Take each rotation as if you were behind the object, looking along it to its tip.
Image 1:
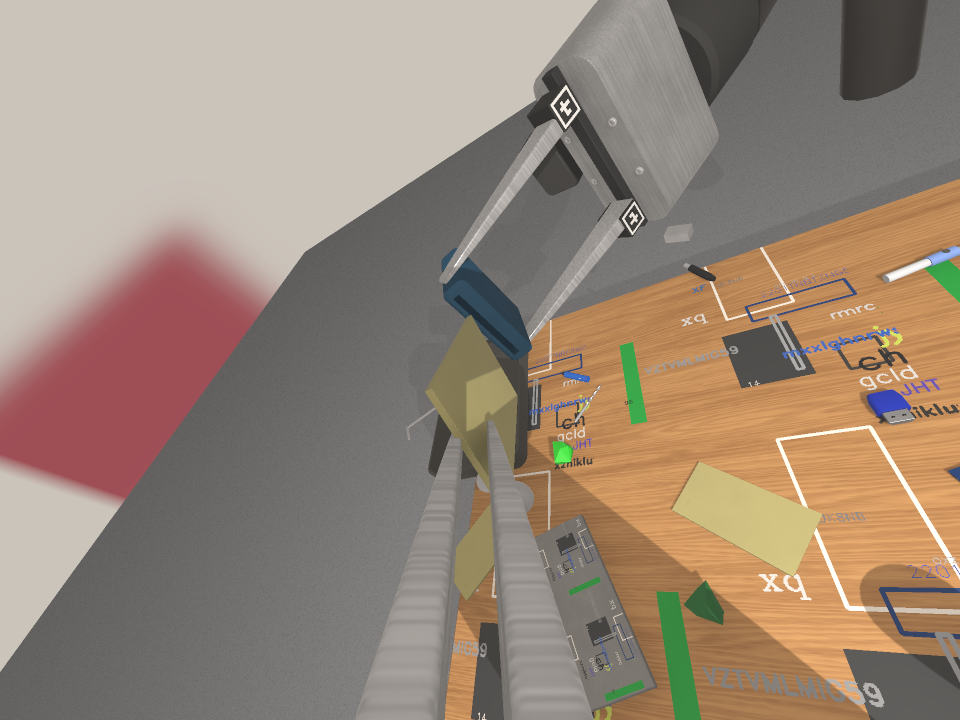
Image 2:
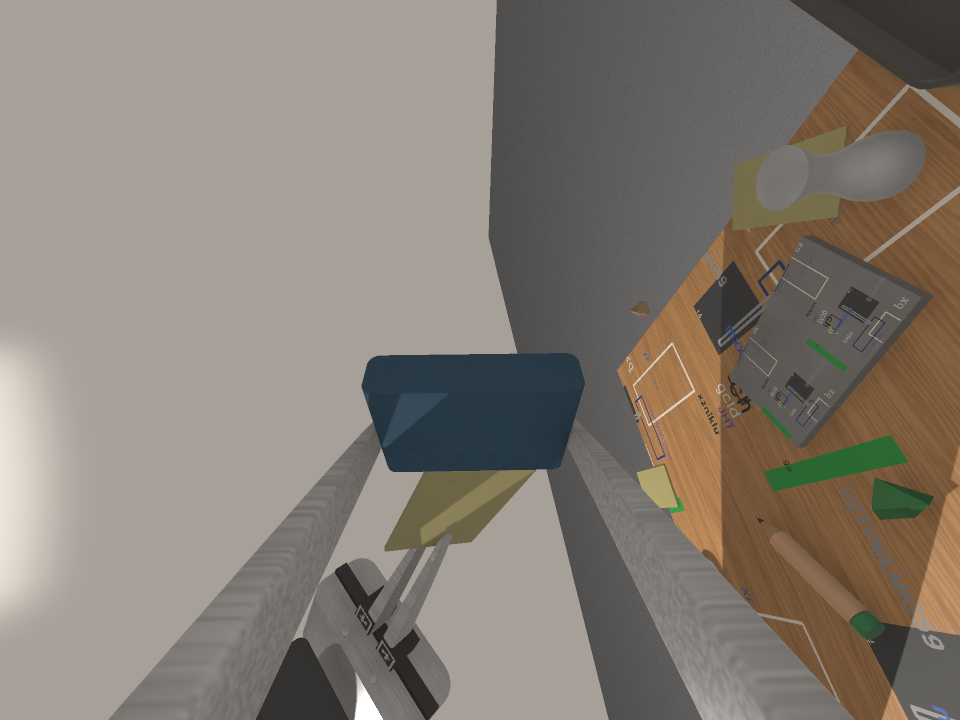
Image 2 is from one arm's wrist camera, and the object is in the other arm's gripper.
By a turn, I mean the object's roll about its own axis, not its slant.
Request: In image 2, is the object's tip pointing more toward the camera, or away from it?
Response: toward
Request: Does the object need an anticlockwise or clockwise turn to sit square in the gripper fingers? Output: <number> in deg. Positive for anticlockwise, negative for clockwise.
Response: -29.8
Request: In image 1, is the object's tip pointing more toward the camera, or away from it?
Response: away
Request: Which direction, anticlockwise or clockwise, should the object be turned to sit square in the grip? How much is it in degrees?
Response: clockwise, 29.8 degrees
